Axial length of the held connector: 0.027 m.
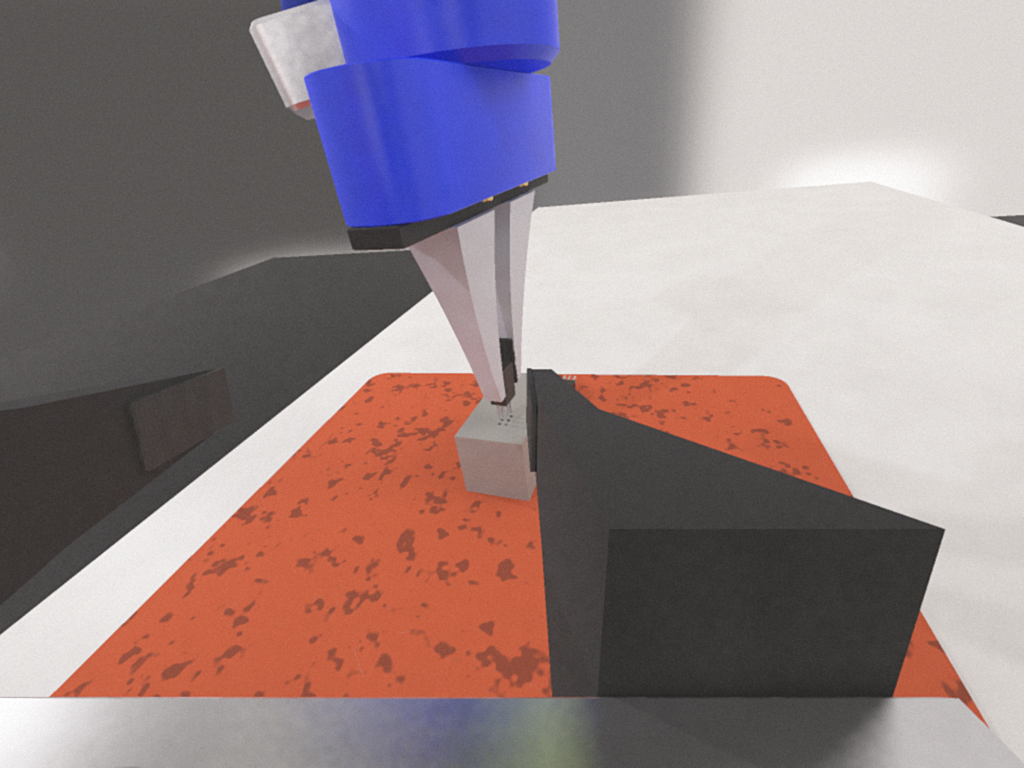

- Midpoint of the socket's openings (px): (505, 419)
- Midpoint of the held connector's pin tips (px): (505, 415)
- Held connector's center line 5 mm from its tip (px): (504, 406)
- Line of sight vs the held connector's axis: 58.8 deg
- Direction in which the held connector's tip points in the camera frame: [0.08, 0.88, 0.46]
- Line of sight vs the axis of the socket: 56.5 deg
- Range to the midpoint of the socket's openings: 21.9 cm
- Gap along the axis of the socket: 2.9 mm
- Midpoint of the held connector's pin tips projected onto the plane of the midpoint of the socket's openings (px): (505, 420)
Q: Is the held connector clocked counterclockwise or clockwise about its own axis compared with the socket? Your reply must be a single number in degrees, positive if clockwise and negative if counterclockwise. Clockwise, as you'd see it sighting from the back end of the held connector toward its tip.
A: 2.7
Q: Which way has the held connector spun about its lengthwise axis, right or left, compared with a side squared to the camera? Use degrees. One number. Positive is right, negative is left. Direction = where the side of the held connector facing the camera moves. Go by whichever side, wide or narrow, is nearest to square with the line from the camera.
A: -26.3
